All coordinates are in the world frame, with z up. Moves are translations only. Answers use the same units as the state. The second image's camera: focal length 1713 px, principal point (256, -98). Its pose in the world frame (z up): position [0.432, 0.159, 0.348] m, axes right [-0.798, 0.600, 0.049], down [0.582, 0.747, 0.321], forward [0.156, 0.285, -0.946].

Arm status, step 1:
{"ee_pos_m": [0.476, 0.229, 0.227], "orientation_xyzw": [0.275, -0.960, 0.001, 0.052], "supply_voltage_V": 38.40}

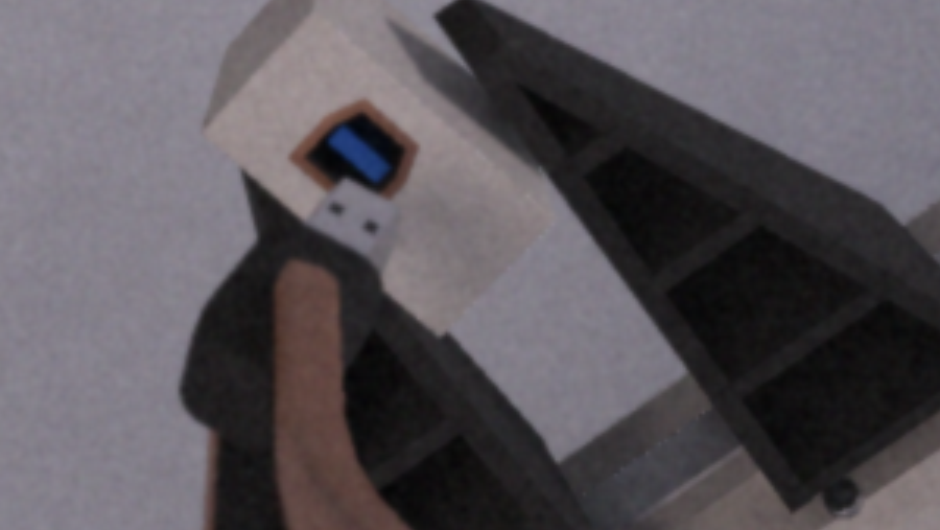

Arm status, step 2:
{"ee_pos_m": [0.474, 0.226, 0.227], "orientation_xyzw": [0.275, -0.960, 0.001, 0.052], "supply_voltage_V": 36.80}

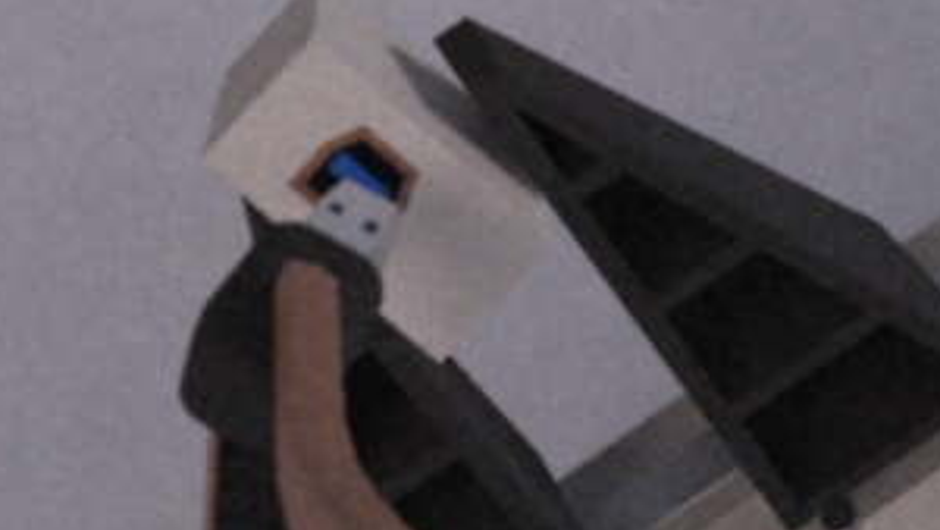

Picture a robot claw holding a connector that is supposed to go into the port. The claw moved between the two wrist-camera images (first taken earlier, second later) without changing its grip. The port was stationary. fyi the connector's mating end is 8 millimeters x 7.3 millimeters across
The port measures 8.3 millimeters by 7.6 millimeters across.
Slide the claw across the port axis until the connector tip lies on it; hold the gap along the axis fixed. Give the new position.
[0.474, 0.226, 0.227]
